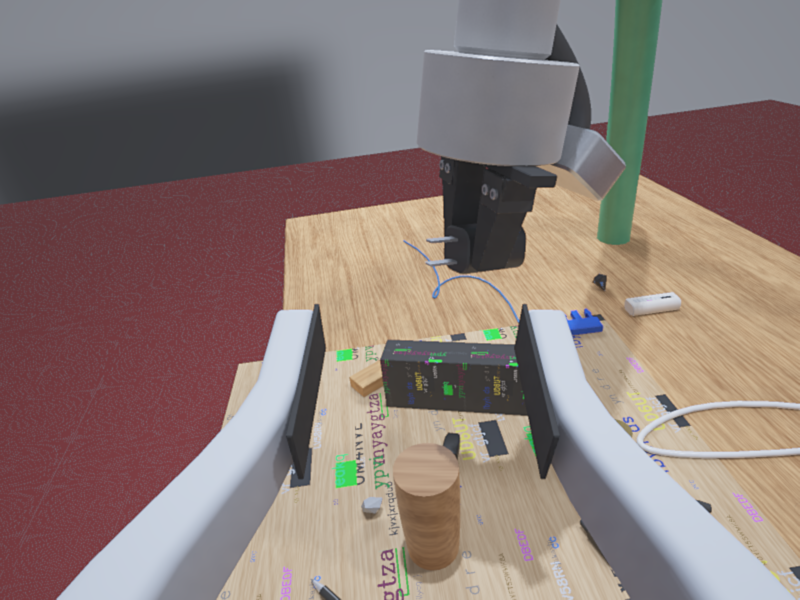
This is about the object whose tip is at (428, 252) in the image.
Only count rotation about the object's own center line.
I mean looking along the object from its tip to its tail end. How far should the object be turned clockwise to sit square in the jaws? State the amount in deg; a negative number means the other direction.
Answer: 10

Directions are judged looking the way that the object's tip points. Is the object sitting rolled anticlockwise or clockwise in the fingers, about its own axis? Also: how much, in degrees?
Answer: 10° clockwise
